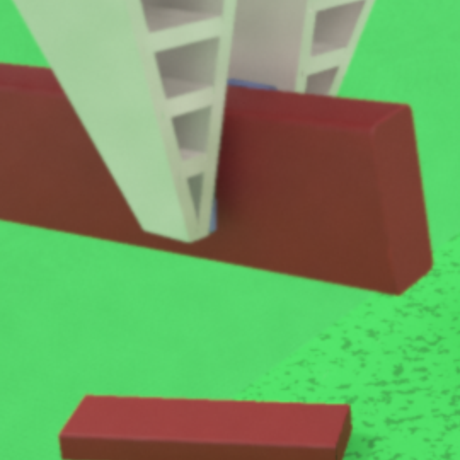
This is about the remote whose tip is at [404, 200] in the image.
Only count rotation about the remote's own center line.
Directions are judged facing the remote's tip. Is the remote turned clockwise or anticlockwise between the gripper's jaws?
anticlockwise
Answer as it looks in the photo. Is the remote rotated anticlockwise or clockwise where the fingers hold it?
anticlockwise
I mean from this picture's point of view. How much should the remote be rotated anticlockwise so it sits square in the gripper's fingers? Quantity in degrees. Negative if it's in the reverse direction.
-9
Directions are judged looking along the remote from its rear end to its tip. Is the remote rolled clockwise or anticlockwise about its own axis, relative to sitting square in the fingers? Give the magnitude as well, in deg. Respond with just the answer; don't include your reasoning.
9 degrees clockwise
